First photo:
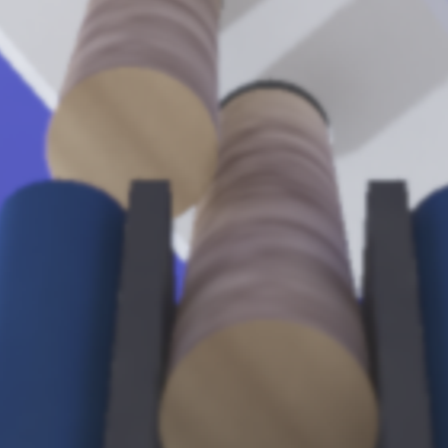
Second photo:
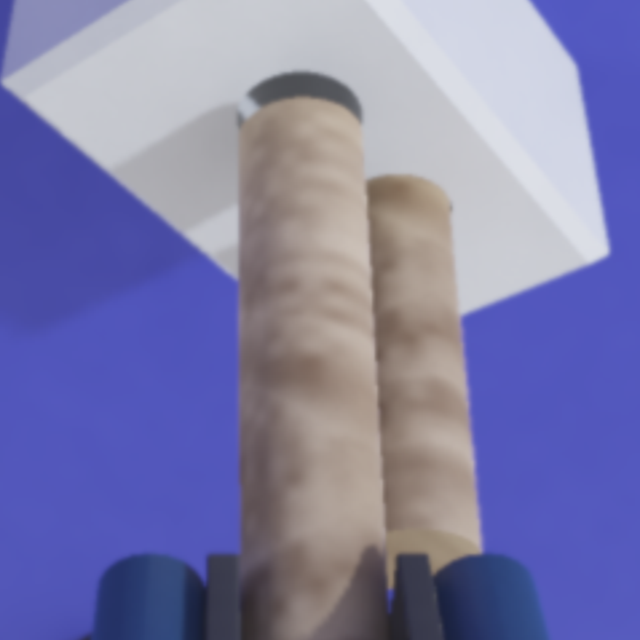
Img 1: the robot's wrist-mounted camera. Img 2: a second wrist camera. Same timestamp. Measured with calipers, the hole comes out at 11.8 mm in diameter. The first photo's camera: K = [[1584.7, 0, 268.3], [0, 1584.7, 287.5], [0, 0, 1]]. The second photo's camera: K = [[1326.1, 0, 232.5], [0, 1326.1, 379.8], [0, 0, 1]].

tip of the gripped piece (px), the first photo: (268, 151)
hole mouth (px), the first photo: (268, 140)
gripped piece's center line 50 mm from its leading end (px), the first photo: (268, 333)
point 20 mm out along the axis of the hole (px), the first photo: (274, 221)
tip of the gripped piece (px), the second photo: (300, 138)
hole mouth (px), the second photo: (299, 118)
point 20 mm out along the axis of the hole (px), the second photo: (300, 286)
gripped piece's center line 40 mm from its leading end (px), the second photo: (312, 547)
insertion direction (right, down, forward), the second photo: [0.02, -0.82, 0.56]
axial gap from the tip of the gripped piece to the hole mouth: 3 mm
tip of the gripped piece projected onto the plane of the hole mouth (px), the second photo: (300, 118)
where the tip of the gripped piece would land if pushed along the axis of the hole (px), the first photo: (268, 141)
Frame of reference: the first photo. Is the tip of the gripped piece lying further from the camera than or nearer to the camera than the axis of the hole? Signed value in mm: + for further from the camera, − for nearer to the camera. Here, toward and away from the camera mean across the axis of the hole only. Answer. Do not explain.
0
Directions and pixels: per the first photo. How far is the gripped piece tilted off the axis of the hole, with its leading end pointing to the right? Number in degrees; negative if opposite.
1
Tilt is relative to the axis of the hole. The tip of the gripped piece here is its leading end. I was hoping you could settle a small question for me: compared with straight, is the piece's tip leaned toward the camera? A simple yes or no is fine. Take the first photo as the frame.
No
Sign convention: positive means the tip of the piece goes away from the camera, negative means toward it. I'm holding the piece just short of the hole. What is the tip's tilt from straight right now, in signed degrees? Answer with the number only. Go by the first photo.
7
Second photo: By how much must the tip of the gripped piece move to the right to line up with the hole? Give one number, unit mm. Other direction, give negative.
0
